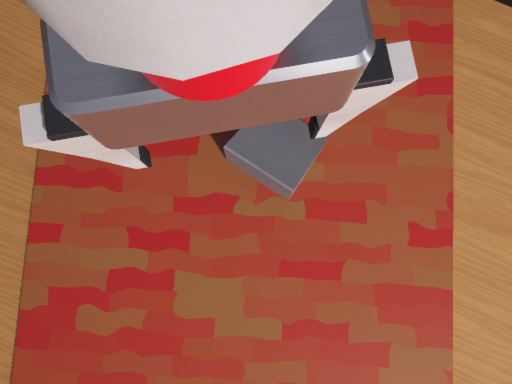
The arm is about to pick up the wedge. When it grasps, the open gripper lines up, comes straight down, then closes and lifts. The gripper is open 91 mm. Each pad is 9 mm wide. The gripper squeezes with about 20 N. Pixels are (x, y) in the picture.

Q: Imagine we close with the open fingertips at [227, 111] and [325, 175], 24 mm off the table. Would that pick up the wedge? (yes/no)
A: yes
